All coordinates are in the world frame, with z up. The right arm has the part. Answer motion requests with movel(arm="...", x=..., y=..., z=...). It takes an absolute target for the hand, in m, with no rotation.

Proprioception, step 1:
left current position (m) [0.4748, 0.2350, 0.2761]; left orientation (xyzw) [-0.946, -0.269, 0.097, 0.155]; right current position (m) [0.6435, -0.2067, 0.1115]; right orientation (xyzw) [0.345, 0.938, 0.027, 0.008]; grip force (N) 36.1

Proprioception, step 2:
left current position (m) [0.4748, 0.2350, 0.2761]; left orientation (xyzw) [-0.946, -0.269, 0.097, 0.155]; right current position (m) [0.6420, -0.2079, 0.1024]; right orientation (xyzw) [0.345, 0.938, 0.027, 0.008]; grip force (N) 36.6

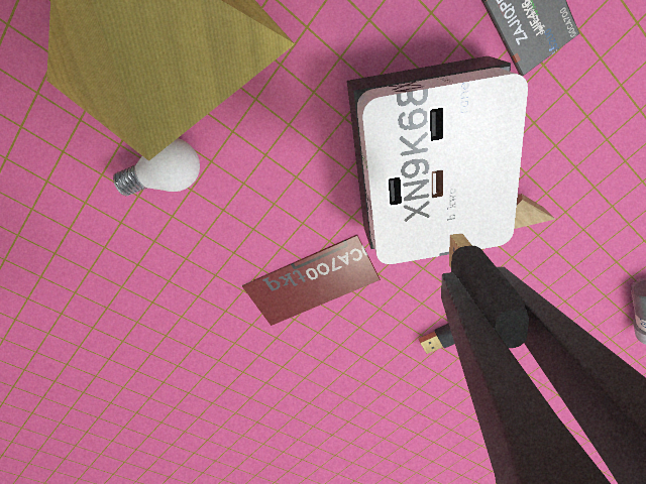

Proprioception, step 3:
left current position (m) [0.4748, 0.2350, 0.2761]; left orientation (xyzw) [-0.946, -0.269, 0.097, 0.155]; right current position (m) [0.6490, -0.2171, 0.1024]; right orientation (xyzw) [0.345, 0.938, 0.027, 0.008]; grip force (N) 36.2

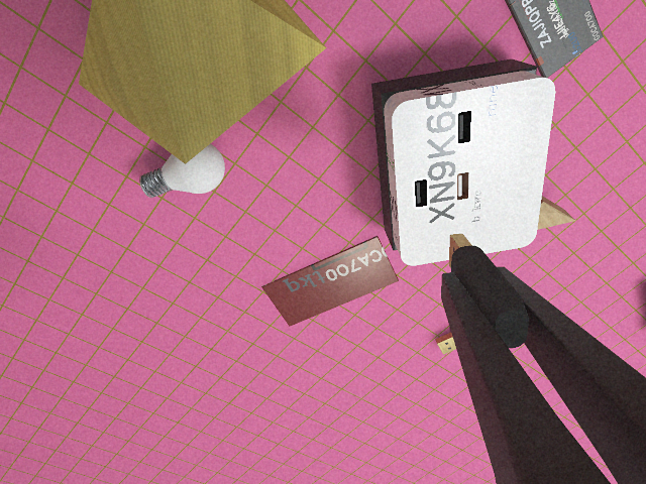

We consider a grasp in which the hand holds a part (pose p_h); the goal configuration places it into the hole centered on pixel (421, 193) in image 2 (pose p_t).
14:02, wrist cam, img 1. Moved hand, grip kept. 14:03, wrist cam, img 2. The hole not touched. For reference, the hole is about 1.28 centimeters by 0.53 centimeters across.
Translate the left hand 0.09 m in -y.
movel(arm="left", x=0.4748, y=0.1450, z=0.2761)
